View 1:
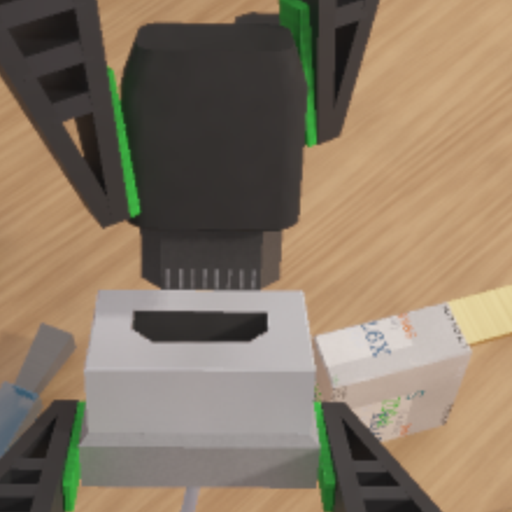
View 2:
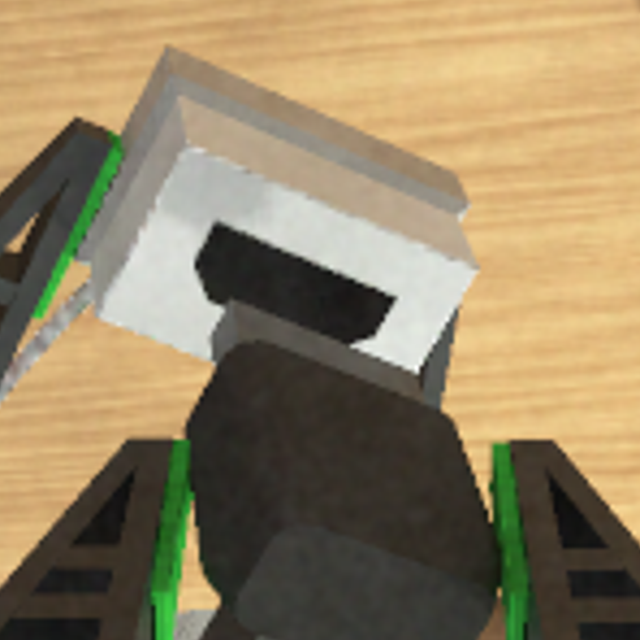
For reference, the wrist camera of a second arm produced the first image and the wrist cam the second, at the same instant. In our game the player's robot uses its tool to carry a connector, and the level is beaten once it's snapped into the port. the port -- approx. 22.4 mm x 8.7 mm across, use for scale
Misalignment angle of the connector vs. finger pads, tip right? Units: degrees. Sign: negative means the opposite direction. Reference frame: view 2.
-9

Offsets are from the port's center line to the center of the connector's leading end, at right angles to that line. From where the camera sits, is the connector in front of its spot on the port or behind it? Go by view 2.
behind

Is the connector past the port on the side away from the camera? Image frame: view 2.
Yes

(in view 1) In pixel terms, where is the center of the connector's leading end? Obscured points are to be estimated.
[210, 277]

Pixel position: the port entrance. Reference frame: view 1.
[200, 326]

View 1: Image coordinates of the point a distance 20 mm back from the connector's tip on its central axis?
[212, 161]

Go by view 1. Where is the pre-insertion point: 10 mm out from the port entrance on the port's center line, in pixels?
[200, 275]

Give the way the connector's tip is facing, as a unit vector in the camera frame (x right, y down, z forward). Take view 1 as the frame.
[-0.01, 0.86, 0.51]

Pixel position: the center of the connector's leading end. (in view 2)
[306, 366]

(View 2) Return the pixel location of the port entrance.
[289, 293]

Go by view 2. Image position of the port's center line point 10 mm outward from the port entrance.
[301, 340]

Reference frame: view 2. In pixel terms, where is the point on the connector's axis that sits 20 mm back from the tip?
[333, 477]

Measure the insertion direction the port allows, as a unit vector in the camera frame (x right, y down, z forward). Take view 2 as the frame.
[-0.16, -0.39, 0.91]

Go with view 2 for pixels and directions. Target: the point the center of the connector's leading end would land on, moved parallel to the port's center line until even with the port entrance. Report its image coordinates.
[293, 313]

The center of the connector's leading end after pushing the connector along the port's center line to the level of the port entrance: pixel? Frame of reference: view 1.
[209, 334]

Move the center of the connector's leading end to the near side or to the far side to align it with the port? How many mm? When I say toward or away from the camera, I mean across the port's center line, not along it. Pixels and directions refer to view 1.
2 mm to the far side
